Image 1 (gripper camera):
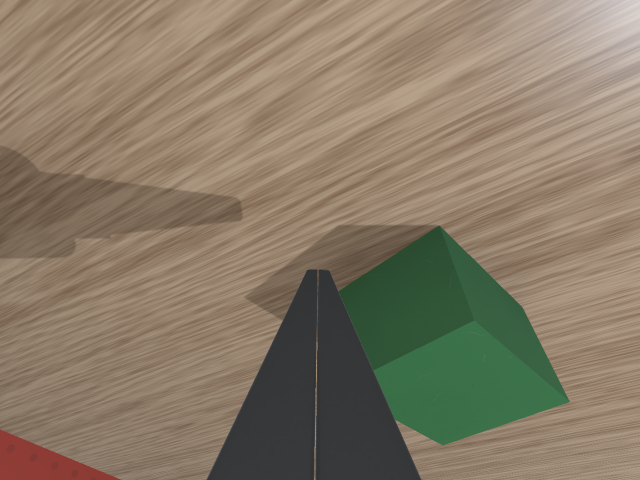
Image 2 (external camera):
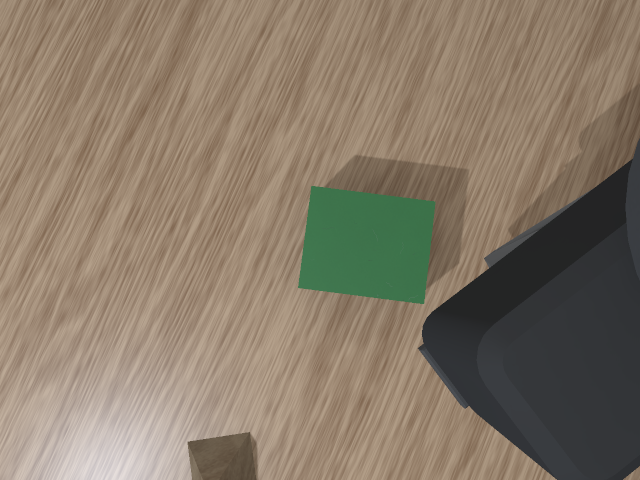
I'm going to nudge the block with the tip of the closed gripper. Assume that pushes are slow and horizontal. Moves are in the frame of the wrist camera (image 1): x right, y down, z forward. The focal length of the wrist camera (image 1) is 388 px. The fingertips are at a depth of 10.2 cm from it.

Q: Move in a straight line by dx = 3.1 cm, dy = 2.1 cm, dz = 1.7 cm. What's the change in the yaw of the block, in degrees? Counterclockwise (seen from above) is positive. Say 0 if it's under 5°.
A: 0

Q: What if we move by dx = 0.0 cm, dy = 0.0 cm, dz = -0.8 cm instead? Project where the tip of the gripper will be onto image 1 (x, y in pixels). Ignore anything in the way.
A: [317, 281]

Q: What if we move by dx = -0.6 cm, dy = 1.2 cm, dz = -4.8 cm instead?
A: [274, 394]
